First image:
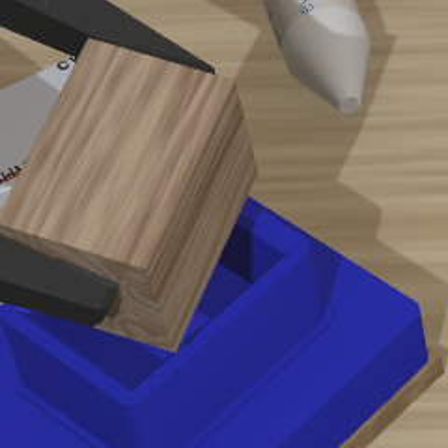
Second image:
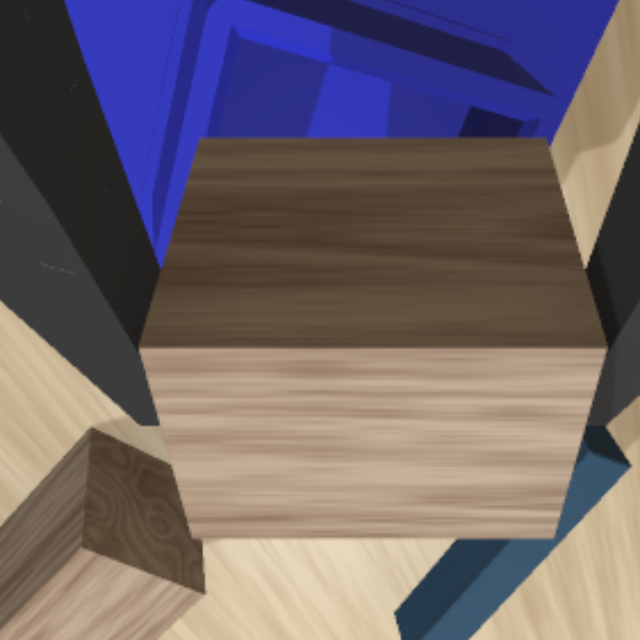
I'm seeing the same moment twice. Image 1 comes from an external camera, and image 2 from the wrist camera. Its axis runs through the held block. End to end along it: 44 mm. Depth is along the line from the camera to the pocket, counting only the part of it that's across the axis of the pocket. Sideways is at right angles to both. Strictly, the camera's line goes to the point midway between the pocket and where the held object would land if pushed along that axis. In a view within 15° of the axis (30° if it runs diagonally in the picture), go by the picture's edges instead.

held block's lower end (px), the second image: (373, 240)

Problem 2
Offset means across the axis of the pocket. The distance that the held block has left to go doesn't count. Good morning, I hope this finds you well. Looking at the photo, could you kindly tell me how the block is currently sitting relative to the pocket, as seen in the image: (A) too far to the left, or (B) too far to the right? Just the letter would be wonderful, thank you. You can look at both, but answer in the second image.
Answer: A

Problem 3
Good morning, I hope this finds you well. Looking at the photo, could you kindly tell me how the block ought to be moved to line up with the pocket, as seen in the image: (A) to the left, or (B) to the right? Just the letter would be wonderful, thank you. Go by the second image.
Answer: B
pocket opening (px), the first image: (155, 278)

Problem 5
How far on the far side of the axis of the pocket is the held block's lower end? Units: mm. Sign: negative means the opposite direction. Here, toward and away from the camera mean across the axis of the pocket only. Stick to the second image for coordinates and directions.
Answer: 1.0

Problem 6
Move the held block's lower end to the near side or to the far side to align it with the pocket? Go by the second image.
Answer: near side
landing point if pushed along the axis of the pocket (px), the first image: (159, 281)

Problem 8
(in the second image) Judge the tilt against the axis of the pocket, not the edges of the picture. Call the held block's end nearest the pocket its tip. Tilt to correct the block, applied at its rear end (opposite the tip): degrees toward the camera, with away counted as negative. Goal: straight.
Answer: 2.3°

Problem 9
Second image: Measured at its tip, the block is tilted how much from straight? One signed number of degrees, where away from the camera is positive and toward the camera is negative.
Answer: -2.3°
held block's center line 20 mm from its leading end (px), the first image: (133, 200)
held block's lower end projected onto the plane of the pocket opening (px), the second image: (353, 197)

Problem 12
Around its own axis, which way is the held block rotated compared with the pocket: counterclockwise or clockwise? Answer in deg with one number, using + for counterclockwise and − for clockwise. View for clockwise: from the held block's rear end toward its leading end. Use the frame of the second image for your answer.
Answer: 20.4

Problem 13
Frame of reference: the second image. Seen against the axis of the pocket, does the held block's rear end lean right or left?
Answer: left

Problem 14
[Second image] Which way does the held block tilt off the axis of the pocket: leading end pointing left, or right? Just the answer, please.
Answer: right
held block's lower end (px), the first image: (147, 239)
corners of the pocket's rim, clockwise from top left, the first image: (25, 308), (177, 181), (282, 248), (131, 382)
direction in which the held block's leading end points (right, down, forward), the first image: [0.01, 0.53, 0.85]
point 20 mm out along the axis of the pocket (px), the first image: (140, 224)
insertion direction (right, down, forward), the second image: [-0.21, -0.60, 0.77]
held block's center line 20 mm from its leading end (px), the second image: (373, 323)
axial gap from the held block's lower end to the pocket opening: 15.9 mm
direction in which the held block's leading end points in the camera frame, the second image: [0.00, -0.71, 0.70]
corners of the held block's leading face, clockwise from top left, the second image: (199, 137), (546, 137), (515, 325), (231, 325)
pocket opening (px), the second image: (358, 189)

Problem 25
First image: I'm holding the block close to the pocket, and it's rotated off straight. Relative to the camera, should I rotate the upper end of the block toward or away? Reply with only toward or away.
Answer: away

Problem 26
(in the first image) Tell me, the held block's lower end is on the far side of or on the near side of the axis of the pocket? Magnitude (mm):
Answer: 1.5 mm to the near side

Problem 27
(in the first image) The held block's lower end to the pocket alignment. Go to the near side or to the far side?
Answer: far side
